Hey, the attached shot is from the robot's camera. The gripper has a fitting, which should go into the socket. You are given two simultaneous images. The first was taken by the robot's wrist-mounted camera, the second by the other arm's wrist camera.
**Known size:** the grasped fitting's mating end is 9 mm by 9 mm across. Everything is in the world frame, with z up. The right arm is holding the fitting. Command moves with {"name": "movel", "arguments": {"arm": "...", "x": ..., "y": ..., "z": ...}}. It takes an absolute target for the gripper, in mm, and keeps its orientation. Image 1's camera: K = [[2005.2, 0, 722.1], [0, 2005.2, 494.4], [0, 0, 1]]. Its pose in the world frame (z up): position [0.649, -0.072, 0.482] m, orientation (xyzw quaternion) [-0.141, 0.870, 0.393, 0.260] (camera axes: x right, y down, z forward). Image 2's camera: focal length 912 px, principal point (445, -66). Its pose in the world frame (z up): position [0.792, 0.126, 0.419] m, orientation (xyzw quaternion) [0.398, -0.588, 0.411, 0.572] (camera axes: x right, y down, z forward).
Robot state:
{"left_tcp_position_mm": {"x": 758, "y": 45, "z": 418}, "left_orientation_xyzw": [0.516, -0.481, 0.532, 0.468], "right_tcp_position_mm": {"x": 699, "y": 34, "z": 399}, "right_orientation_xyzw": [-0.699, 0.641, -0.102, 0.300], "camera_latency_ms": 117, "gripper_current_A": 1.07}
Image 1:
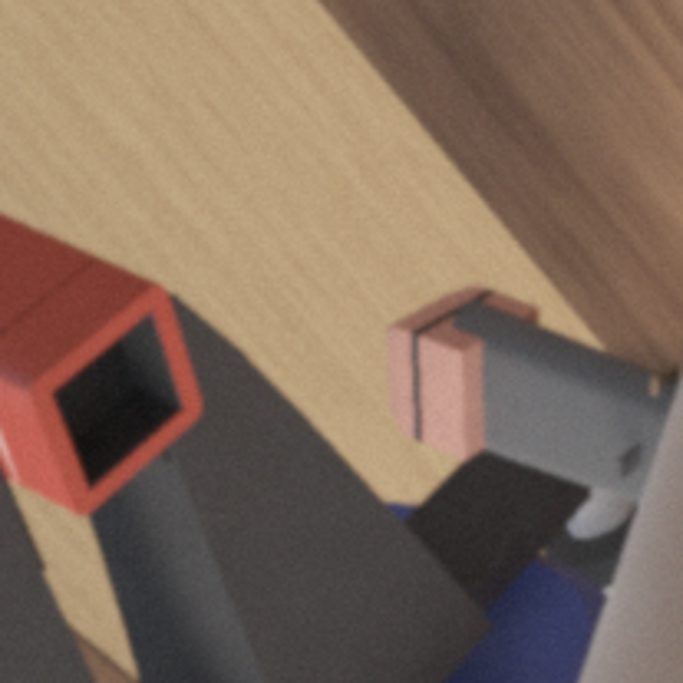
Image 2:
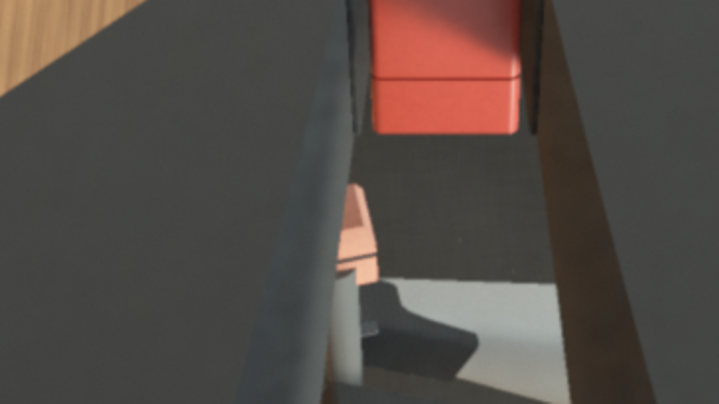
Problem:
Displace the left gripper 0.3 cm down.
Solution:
{"name": "movel", "arguments": {"arm": "left", "x": 758, "y": 45, "z": 415}}
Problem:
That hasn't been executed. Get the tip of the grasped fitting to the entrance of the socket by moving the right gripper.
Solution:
{"name": "movel", "arguments": {"arm": "right", "x": 717, "y": 39, "z": 413}}
